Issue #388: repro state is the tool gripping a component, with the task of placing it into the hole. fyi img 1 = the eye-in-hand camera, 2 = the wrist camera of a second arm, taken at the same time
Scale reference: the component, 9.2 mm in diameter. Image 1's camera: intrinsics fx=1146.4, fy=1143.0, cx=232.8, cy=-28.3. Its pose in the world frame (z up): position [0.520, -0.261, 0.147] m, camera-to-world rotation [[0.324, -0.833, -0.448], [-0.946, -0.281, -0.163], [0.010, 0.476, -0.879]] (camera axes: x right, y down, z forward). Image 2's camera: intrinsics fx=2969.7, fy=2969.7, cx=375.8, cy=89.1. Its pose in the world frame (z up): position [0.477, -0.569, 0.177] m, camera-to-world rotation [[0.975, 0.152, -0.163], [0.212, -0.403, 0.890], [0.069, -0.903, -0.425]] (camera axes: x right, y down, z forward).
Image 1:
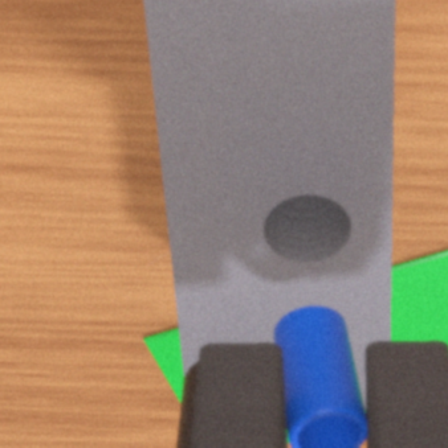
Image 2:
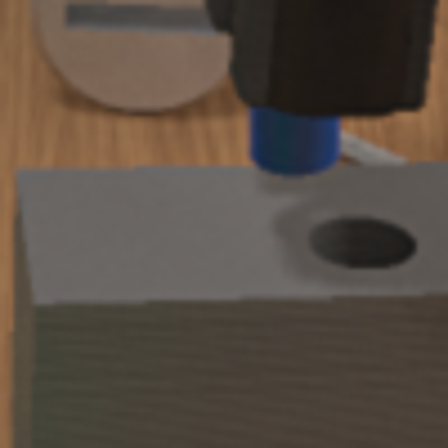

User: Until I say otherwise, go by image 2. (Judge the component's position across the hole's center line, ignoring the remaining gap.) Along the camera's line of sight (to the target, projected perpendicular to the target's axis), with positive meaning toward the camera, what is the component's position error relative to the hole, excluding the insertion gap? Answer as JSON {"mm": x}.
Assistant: {"mm": 0.9}
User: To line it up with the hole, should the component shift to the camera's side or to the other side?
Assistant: the other side
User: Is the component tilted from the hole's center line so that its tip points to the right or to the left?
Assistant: right
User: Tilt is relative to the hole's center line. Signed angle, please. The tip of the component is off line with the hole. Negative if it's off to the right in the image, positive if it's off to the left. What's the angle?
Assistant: -3°
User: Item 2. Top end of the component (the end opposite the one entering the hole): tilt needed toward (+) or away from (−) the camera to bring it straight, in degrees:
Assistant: -5°
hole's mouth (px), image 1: (307, 229)
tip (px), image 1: (310, 331)
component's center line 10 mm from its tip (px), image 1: (322, 398)
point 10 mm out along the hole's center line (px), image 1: (312, 284)
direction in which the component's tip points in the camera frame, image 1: [-0.09, -0.53, 0.84]
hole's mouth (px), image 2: (362, 242)
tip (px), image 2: (294, 152)
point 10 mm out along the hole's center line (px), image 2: (368, 156)
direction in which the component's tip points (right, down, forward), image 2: [-0.02, 0.86, 0.50]
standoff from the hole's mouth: 10.3 mm
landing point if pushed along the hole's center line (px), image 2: (288, 242)
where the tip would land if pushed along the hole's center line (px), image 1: (304, 273)
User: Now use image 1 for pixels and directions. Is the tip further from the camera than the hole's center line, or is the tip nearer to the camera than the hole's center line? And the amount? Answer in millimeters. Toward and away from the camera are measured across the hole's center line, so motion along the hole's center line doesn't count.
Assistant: 7.6 mm further
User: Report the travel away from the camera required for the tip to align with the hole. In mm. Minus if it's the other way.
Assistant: -7.6
